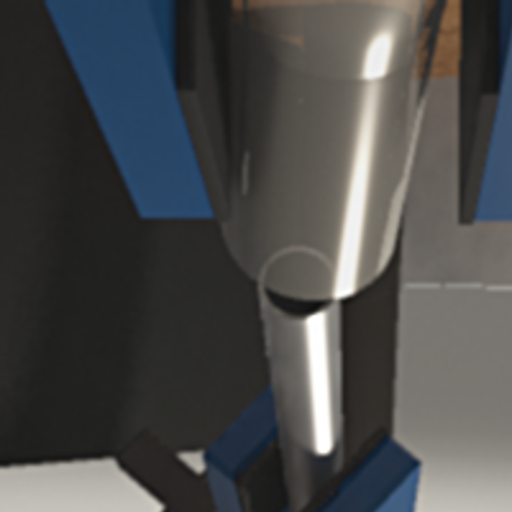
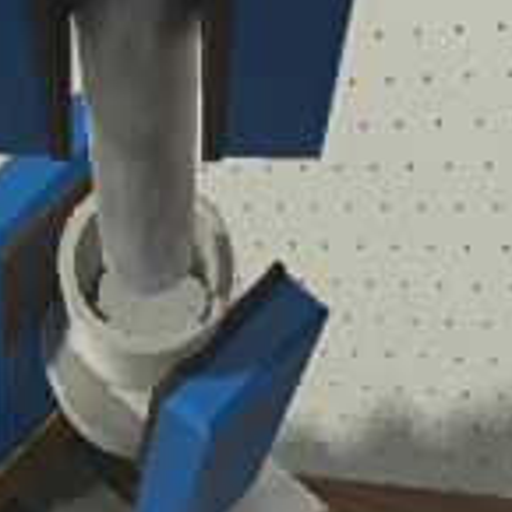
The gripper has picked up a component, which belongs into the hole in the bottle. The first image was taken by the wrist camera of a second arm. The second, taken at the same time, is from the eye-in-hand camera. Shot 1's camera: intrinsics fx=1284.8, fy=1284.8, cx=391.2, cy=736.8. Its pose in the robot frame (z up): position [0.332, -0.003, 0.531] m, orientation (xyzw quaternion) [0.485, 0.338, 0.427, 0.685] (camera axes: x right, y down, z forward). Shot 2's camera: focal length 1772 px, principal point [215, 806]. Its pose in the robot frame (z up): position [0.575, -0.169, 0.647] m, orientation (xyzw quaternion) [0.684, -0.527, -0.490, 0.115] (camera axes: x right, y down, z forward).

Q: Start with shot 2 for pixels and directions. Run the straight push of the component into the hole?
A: No. Tilt the component's rear end 8° down in the image, pivoting on its tip. Then guide it straight in.
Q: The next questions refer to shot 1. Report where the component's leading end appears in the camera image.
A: [298, 283]
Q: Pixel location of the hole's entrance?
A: [308, 226]
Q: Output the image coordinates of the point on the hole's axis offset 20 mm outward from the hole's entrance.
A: [296, 332]
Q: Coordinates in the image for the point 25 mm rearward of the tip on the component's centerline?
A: [306, 381]
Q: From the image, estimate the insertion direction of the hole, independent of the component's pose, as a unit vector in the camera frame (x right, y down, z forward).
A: [0.13, -0.27, -0.95]
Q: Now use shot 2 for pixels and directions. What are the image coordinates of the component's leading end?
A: [147, 251]
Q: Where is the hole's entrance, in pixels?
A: [146, 263]
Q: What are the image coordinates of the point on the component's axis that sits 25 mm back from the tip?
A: [143, 152]
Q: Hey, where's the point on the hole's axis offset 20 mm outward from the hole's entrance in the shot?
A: [146, 223]
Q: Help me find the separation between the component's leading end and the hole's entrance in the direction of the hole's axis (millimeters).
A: 9.7
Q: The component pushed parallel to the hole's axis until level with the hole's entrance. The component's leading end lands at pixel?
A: [147, 269]
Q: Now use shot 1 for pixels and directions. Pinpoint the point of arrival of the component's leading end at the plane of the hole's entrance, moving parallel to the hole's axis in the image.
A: [304, 228]
